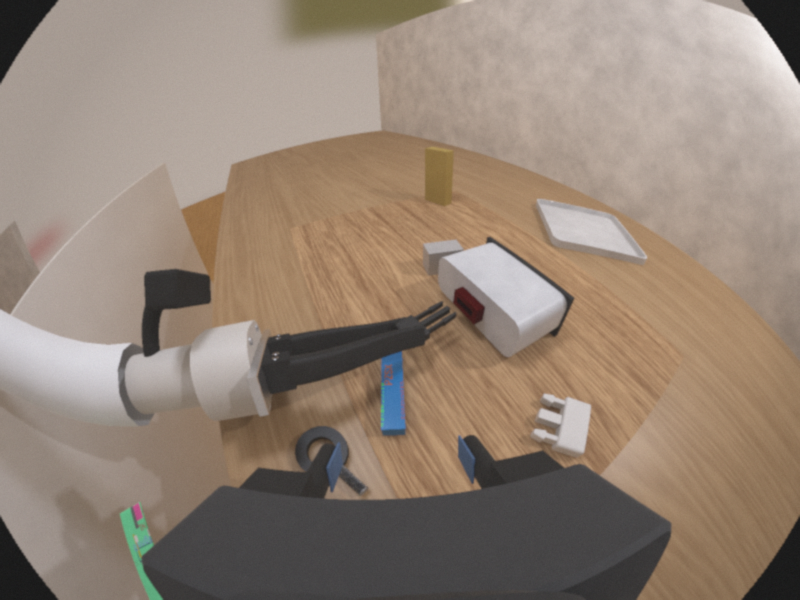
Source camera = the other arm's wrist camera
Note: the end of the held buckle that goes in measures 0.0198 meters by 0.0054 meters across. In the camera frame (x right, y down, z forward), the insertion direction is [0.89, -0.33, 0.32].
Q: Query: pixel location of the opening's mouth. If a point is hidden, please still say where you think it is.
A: x=464, y=306
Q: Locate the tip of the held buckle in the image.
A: x=448, y=309
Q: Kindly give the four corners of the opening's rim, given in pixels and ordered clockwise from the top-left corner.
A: x=457, y=296, x=472, y=311, x=471, y=317, x=456, y=302
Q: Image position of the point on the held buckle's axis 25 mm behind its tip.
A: x=425, y=323
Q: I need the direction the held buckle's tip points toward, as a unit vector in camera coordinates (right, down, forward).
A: [0.81, -0.43, 0.40]
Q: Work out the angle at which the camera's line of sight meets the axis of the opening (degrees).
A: 60°
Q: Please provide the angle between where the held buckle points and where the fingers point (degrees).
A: 16°
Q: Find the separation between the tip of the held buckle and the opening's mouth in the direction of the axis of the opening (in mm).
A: 12.5 mm
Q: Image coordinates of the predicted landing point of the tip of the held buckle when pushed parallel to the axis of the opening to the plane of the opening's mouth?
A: x=461, y=303
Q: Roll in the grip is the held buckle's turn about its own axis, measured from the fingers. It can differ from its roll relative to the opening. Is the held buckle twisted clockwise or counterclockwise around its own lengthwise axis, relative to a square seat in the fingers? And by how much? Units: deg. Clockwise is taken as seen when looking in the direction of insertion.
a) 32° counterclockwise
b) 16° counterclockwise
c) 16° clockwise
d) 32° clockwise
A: d
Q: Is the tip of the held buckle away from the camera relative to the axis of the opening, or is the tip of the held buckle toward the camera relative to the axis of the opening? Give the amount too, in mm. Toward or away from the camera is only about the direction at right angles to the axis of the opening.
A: Away, 2.9 mm
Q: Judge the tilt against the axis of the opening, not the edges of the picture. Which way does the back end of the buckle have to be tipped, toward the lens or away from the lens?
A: Away from the lens
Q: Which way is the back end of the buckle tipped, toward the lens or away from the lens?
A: Toward the lens
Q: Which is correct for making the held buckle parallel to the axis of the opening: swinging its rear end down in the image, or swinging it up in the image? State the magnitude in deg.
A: Up, 8°
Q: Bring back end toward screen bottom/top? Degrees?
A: Toward screen top, 8°
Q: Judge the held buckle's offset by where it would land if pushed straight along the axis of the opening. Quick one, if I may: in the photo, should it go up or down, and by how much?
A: Down, 3.2 mm
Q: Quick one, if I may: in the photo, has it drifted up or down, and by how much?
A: Up, 3.2 mm
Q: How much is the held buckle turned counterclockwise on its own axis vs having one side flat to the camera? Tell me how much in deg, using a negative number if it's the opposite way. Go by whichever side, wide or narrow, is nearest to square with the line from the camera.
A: +33
